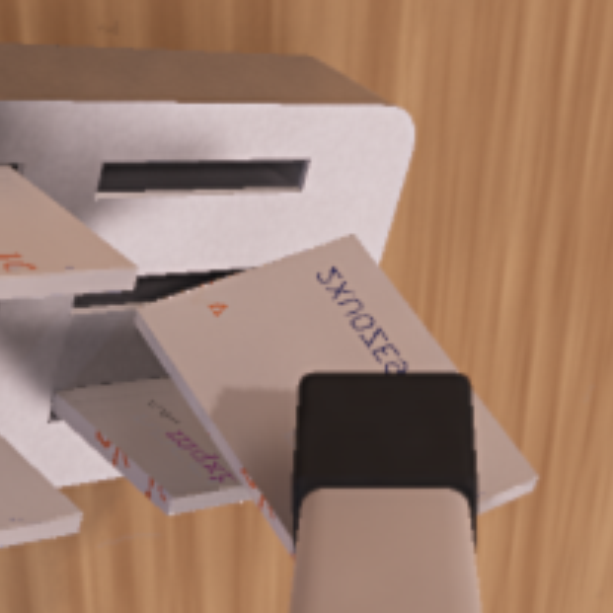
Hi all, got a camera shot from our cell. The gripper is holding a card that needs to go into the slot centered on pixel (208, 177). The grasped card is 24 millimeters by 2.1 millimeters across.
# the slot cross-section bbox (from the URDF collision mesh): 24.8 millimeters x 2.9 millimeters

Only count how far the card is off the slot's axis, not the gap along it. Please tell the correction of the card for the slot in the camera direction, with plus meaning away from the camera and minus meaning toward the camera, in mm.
-2 mm
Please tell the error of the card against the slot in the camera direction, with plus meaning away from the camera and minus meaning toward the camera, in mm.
+2 mm
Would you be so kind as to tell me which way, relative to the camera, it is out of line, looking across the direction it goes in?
Away from the camera
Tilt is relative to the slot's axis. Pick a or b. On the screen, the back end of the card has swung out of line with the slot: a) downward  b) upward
a
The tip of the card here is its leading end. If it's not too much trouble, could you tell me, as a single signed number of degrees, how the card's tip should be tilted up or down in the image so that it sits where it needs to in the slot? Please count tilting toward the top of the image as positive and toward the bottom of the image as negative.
-16°
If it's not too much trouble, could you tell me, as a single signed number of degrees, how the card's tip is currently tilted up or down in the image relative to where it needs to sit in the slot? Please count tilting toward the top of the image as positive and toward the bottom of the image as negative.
+16°
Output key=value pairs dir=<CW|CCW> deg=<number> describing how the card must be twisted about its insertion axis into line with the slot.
dir=CW deg=19
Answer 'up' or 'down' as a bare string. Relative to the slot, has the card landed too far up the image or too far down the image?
down
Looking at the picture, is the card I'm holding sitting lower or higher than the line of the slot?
lower
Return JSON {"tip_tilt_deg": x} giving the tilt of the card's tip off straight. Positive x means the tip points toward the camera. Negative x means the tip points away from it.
{"tip_tilt_deg": 10}
